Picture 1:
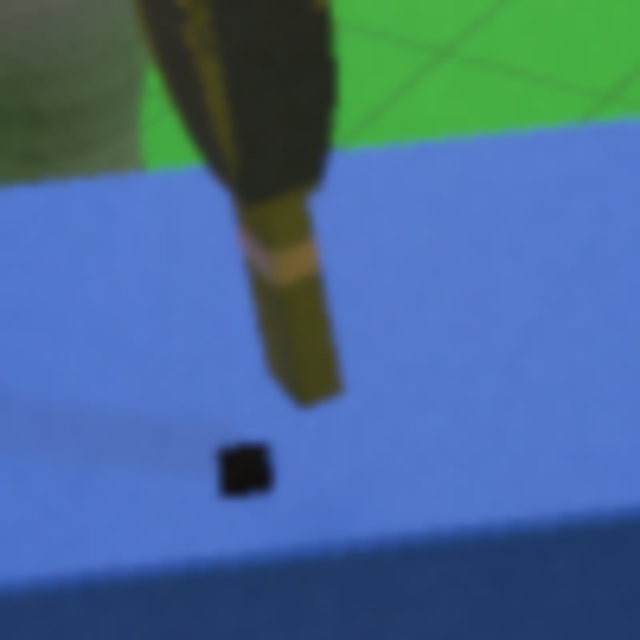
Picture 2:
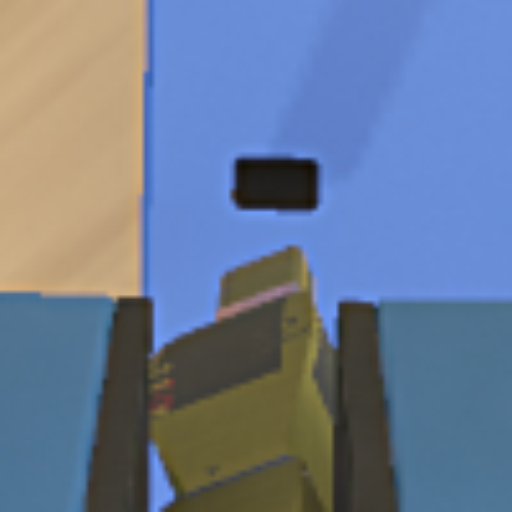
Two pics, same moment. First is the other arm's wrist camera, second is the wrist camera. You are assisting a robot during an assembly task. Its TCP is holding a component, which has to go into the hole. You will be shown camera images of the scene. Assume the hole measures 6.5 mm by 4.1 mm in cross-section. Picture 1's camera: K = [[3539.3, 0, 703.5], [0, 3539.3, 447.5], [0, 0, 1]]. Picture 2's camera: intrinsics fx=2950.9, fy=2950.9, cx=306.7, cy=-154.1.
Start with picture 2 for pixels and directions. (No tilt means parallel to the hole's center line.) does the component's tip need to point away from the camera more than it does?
no
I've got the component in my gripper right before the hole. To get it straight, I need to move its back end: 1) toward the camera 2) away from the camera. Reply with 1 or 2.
2
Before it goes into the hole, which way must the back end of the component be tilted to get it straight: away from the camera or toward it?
The back end must be tilted 3° away from the camera.
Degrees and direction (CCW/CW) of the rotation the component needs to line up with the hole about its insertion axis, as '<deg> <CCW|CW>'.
23 CW
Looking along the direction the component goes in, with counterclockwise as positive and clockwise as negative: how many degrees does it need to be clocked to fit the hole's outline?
-23°
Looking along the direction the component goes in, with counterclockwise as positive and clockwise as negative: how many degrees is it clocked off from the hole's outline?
23°
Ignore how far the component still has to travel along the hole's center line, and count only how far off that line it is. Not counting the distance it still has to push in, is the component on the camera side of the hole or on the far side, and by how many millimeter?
On the far side, 5 mm.
